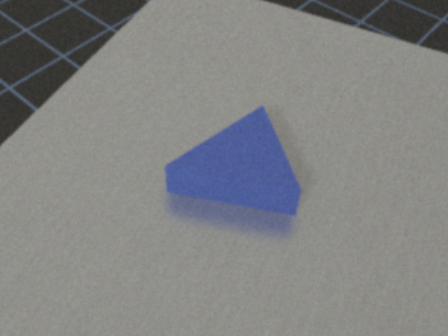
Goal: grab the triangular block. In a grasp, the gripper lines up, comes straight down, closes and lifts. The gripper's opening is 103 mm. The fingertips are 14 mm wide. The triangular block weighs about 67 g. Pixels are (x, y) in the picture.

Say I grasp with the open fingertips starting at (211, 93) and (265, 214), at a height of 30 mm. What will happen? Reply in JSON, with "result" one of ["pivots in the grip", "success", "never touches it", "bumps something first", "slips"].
{"result": "never touches it"}
